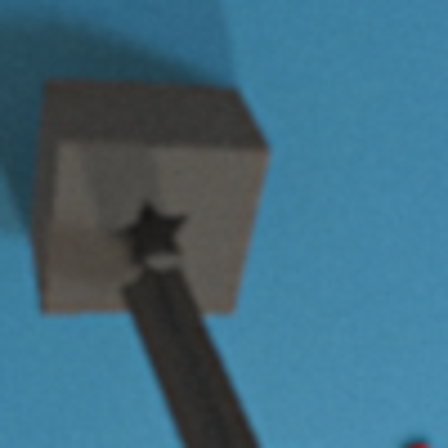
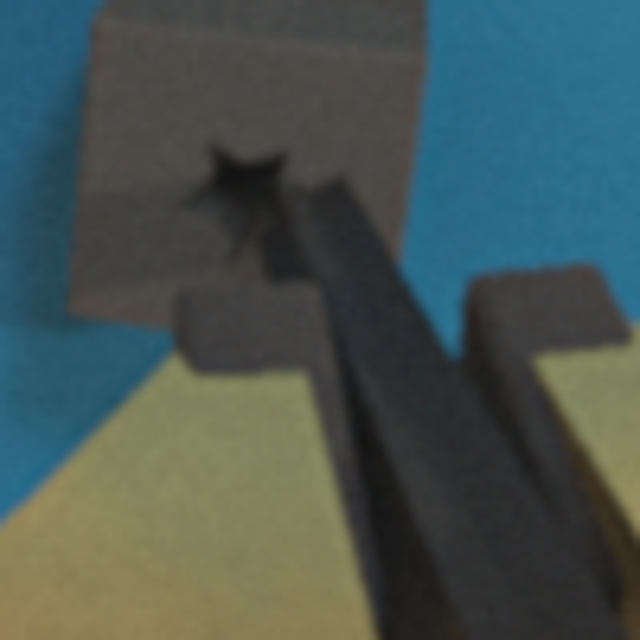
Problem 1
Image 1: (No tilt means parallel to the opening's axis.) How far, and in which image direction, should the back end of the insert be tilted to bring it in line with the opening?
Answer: 4.9° to the left

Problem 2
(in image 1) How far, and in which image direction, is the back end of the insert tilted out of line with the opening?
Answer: 4.9° to the right

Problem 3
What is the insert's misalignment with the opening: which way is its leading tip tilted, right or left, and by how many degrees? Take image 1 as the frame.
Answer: Left, 4.9 degrees

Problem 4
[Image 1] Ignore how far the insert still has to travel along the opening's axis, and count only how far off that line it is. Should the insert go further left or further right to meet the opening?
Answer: right

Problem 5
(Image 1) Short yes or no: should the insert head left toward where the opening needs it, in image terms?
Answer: No

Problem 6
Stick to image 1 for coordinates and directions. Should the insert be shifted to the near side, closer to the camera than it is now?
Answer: Yes

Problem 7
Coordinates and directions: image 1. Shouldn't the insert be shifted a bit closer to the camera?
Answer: Yes

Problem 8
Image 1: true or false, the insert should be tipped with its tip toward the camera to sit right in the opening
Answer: false

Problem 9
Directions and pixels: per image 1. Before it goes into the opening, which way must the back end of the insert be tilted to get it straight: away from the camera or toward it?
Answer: The back end must be tilted 12.7° toward the camera.

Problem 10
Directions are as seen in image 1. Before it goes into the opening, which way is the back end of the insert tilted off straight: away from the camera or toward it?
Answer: The back end is tilted 12.7° away from the camera.
